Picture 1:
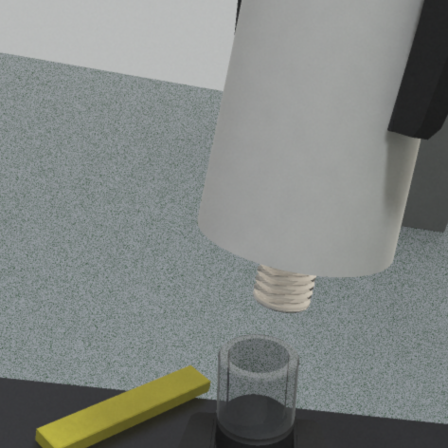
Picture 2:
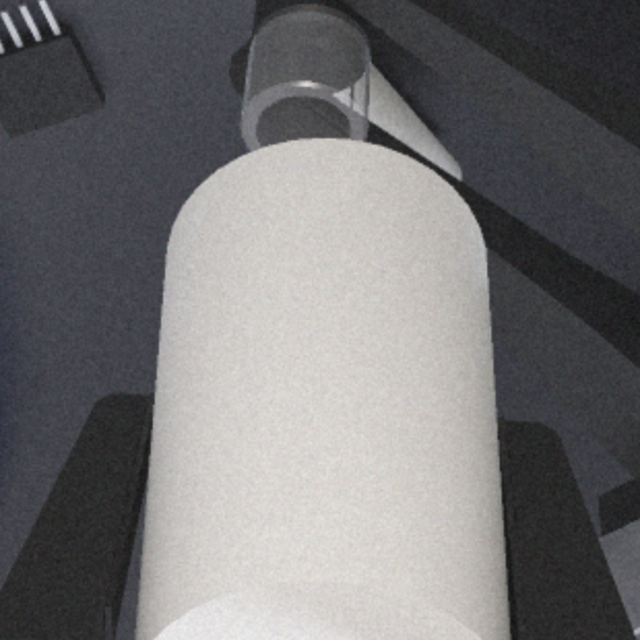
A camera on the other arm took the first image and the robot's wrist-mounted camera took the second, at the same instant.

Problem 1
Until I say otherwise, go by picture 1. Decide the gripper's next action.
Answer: Tilt the held table leg's back end 8° left and 4° to the near side, pivoting on its tip. Move the held table leg 3.2 mm left and 1.2 mm to the far side. Then slide it straight in.
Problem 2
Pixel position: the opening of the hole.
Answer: [258, 355]
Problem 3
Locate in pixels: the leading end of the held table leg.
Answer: [280, 300]
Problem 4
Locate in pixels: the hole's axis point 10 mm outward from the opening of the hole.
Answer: [261, 305]
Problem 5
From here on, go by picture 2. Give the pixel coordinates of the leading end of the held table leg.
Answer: [326, 198]
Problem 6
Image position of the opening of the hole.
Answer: [303, 132]
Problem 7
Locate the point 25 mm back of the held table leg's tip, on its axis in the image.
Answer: [324, 361]
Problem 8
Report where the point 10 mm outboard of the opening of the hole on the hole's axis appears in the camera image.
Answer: [298, 195]
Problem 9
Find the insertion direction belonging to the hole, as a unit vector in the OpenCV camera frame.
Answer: [0.09, -0.64, 0.76]
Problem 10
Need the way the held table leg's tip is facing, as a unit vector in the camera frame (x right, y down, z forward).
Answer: [0.06, -0.52, 0.85]
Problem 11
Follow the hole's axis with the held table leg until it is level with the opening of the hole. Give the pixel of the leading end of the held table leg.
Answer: [330, 122]
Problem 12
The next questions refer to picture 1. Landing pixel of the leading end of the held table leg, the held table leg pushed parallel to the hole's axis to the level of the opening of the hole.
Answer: [276, 360]
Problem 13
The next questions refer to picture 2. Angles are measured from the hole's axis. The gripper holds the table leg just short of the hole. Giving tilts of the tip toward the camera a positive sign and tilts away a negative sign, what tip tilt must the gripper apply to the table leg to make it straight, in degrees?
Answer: +9°
